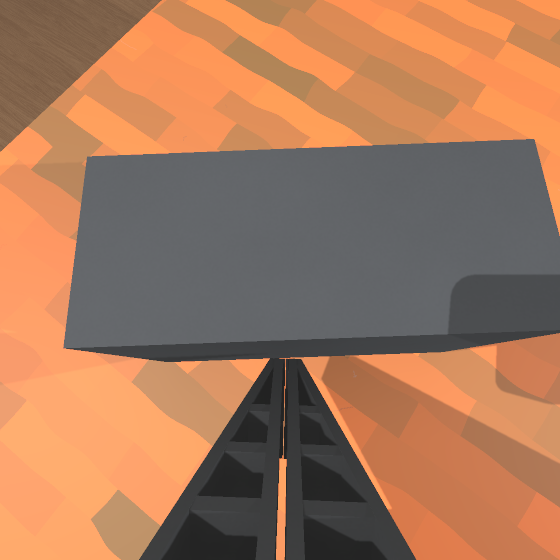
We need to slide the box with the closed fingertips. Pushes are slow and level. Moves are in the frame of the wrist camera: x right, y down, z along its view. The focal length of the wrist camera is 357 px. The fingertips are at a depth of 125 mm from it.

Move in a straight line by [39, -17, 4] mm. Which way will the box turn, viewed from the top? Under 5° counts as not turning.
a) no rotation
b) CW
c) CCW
c

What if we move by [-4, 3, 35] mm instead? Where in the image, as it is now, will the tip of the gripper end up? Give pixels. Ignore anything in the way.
[275, 359]

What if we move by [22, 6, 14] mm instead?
[342, 378]
